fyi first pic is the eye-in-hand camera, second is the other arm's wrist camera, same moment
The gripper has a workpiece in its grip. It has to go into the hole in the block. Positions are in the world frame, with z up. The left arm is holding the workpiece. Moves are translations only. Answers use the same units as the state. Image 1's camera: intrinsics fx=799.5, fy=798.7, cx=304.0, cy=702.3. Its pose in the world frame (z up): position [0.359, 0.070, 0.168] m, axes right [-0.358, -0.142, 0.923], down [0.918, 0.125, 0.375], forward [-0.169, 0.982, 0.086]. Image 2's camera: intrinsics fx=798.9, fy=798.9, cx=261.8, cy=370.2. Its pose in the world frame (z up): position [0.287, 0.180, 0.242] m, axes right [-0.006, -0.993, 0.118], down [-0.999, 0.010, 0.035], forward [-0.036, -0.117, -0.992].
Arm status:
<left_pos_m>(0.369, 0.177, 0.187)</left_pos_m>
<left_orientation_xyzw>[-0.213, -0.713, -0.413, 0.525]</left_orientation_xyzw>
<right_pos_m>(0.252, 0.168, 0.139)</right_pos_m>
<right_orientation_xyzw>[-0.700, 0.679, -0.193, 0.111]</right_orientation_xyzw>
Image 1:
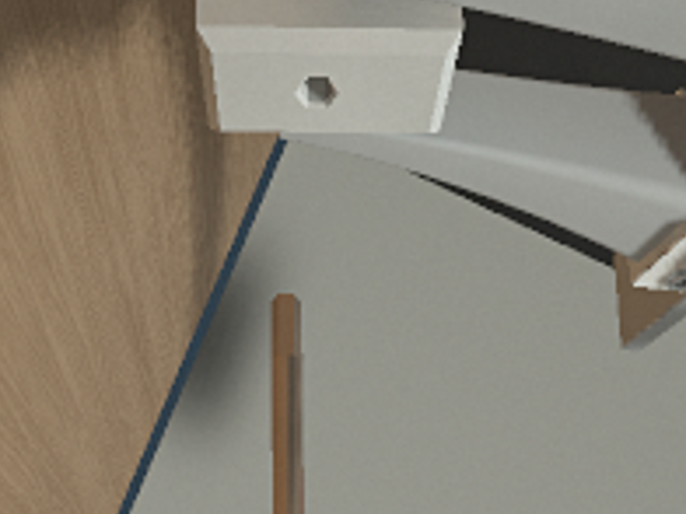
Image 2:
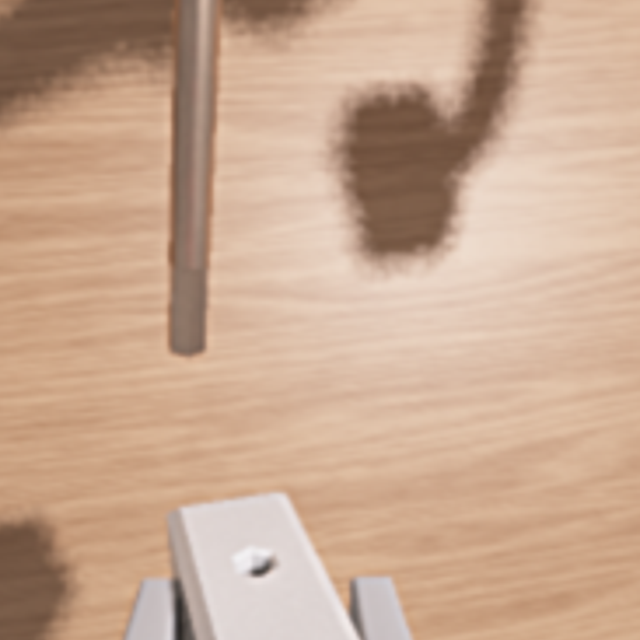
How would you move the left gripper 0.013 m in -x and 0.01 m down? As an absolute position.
(0.356, 0.177, 0.177)
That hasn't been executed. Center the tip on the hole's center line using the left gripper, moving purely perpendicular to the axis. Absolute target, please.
(0.368, 0.170, 0.190)
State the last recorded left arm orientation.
[-0.213, -0.713, -0.413, 0.525]
